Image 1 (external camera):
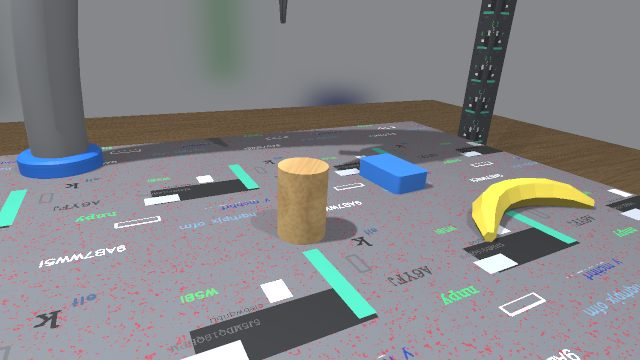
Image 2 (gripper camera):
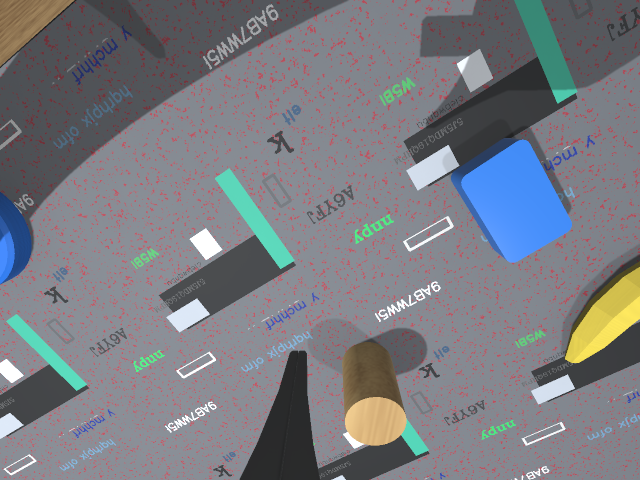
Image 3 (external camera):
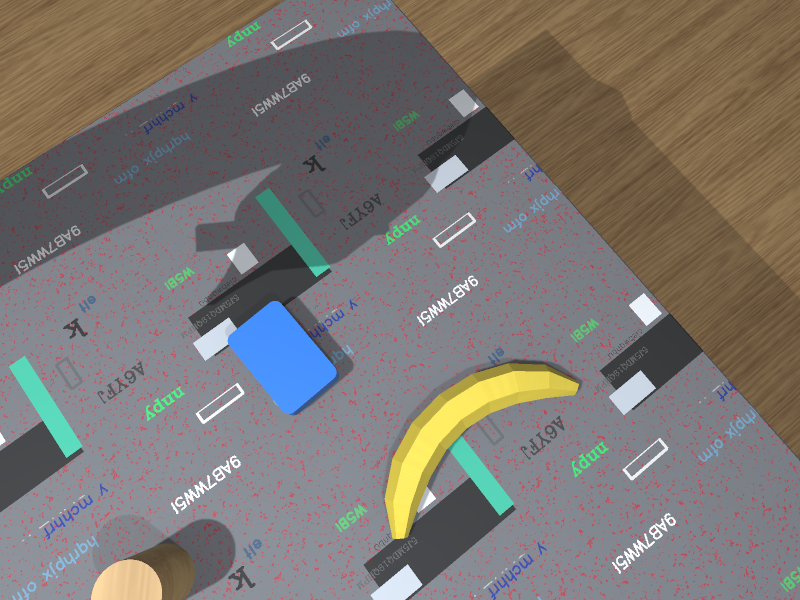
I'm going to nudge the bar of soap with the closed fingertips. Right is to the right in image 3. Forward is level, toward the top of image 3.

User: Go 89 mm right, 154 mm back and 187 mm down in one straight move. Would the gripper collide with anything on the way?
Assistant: Yes.
